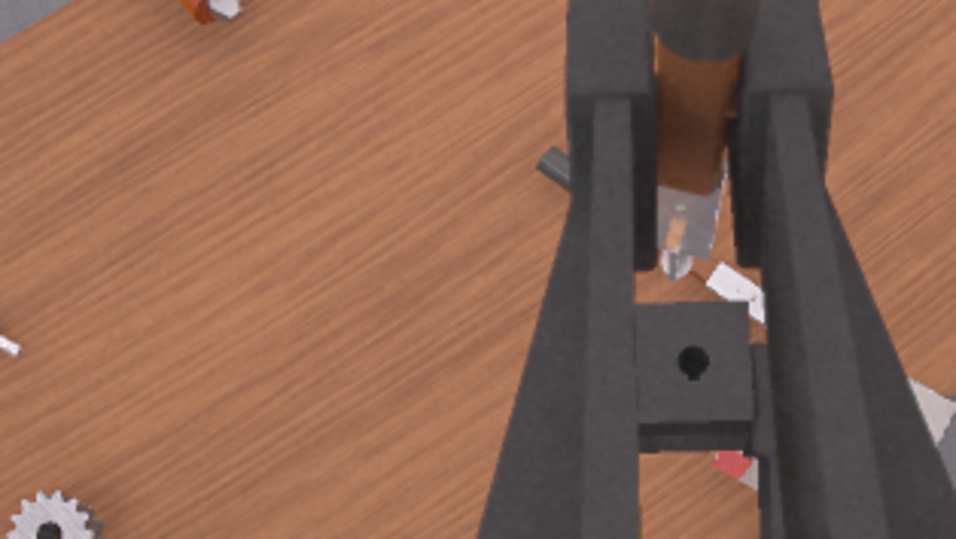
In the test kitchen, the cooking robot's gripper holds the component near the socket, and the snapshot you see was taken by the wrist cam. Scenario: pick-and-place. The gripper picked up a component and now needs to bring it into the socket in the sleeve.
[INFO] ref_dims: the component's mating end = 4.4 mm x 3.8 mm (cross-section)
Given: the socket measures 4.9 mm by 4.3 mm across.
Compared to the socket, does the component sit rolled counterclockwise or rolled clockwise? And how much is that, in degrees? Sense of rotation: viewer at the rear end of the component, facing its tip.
15.8 degrees clockwise

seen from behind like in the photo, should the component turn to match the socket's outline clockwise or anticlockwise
anticlockwise

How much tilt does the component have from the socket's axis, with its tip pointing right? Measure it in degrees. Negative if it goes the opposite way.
-0.8

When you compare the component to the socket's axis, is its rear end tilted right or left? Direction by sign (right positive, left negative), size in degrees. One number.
0.8

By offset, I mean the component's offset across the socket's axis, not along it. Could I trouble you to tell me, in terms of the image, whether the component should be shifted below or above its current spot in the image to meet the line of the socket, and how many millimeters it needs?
Below, 7.1 mm

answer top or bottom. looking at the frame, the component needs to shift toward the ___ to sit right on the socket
bottom

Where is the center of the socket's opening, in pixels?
[693, 361]

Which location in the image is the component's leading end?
[676, 262]

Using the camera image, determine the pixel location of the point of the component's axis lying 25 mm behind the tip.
[683, 196]

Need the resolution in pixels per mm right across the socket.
7.4

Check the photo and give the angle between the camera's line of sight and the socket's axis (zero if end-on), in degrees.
13.8

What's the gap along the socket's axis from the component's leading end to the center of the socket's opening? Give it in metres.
Hard to tell from nearly end-on: probably 0.0130 to 0.0340 m. A look from the side would help.

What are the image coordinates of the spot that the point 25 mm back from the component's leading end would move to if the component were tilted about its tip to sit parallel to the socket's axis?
[680, 192]

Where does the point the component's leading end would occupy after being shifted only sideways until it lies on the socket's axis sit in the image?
[698, 317]
